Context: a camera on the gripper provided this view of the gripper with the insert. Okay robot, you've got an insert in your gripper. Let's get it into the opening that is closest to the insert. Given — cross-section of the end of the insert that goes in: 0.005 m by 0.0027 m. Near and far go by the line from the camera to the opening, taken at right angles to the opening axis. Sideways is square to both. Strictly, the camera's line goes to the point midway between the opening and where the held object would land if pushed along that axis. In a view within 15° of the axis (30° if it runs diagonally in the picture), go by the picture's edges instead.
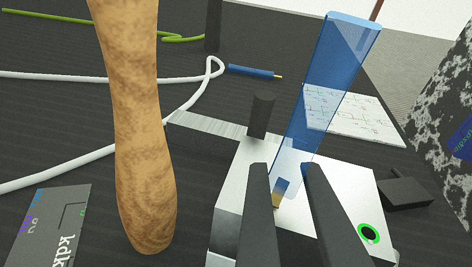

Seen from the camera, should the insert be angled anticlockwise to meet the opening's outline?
Yes
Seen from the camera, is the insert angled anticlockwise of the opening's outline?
No
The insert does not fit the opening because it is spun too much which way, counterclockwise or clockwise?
clockwise
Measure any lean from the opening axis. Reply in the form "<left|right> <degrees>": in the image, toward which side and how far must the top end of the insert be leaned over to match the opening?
left 2
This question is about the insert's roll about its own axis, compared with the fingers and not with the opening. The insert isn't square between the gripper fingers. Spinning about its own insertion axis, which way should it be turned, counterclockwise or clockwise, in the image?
counterclockwise
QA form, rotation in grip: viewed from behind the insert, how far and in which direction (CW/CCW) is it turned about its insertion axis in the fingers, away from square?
29° CW
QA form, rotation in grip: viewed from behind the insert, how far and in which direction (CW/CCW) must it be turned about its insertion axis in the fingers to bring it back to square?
29° CCW
